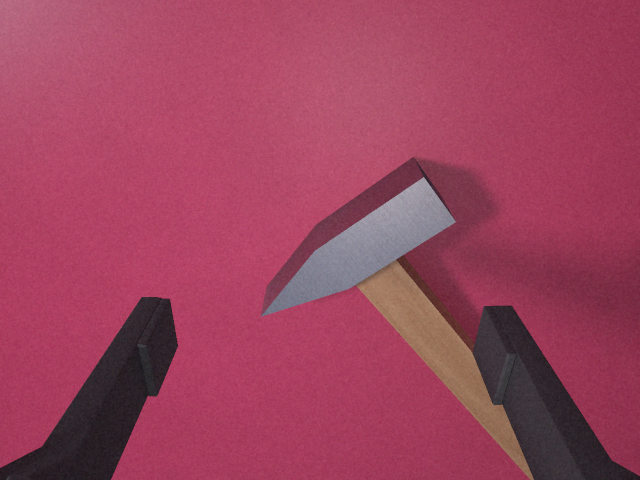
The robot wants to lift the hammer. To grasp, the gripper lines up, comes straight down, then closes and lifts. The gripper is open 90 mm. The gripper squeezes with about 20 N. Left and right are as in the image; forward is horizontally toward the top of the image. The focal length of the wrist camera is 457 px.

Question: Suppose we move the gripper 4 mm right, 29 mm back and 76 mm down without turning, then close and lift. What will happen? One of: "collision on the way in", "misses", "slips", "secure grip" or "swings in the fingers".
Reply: secure grip
